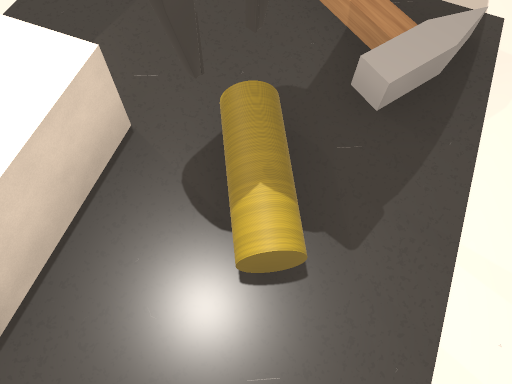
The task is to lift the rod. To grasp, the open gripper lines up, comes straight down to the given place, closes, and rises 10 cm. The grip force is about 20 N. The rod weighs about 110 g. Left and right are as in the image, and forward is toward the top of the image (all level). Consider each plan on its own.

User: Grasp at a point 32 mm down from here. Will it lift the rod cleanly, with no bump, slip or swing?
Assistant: No

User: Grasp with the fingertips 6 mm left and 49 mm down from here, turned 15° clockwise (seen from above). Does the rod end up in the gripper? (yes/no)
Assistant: no

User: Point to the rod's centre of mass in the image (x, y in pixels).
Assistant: (259, 173)

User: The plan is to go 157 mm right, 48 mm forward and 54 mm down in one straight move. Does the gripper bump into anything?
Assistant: Yes

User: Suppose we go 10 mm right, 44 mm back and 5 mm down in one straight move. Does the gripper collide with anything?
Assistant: No

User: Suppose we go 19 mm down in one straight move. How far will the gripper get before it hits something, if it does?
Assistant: All the way

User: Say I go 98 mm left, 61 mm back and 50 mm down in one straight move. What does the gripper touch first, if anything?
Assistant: The block
